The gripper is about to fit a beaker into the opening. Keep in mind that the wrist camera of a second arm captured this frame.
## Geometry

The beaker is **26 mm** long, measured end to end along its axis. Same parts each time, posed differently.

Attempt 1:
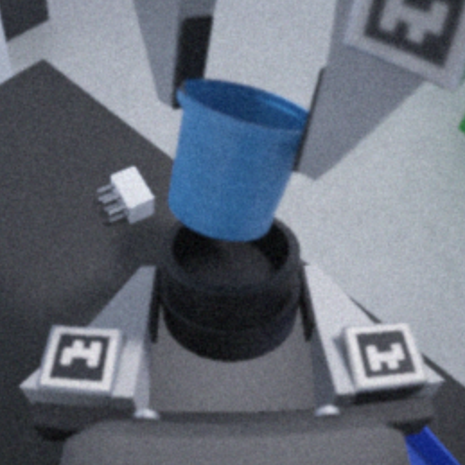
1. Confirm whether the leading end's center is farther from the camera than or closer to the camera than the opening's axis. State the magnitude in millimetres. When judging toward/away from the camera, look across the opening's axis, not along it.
Closer, 4.4 mm
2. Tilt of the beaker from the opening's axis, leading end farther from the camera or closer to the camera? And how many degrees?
Closer, 4.2°
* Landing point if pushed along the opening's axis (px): [220, 256]
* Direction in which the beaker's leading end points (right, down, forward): [-0.25, 0.85, 0.47]
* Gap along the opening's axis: 13.9 mm

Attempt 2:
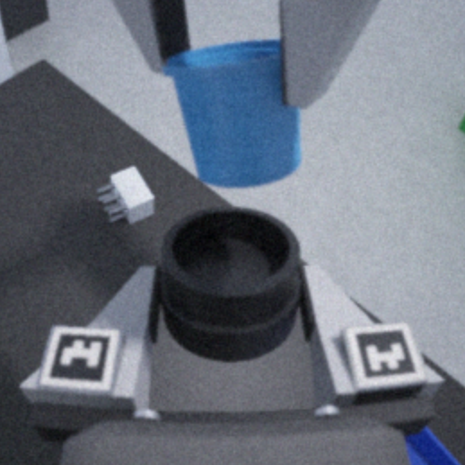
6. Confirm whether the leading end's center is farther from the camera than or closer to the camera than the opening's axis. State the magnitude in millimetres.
Farther, 0.8 mm
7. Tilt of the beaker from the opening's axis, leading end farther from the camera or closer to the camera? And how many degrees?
Closer, 4.8°
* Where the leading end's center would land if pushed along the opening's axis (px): [245, 243]
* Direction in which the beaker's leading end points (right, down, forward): [0.15, 0.87, 0.46]
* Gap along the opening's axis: 22.7 mm

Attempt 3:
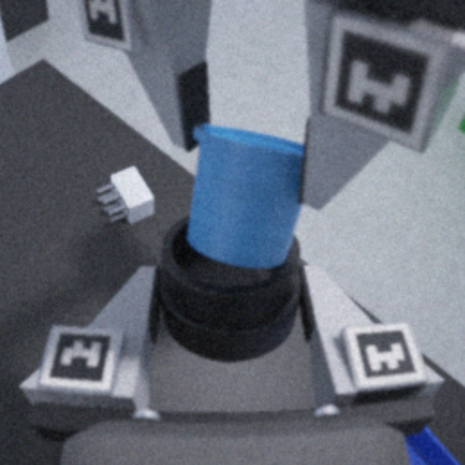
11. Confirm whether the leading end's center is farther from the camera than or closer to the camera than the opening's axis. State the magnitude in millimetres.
Closer, 5.5 mm
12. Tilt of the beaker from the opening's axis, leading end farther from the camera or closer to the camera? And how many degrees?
Closer, 18.3°
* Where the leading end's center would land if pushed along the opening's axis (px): [236, 259]
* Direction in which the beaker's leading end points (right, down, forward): [-0.19, 0.95, 0.26]
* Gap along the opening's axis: 4.4 mm

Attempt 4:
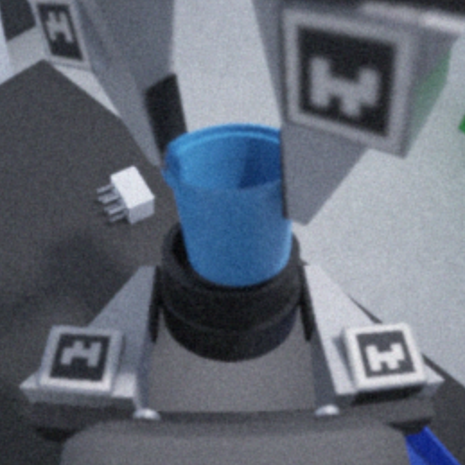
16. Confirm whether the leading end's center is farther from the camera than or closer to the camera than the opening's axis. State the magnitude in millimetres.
Closer, 6.4 mm
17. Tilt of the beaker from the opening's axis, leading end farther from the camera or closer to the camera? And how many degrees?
Farther, 1.0°
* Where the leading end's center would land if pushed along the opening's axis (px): [238, 261]
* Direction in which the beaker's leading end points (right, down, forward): [0.07, 0.83, 0.56]
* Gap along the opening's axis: 3.9 mm

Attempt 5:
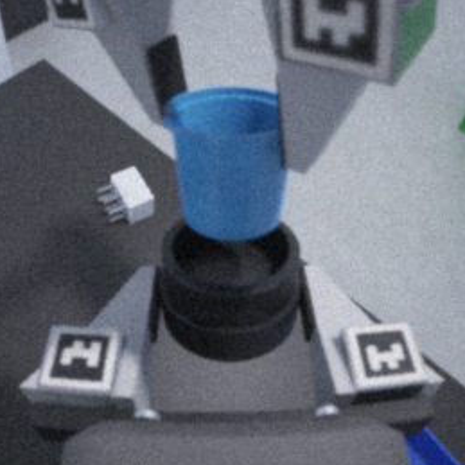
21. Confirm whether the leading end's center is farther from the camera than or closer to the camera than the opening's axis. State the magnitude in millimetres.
0.0 mm
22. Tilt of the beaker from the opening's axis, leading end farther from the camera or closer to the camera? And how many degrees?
Closer, 0.1°
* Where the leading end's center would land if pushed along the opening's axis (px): [231, 244]
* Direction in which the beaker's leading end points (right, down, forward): [0.00, 0.84, 0.55]
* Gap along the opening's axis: 10.8 mm
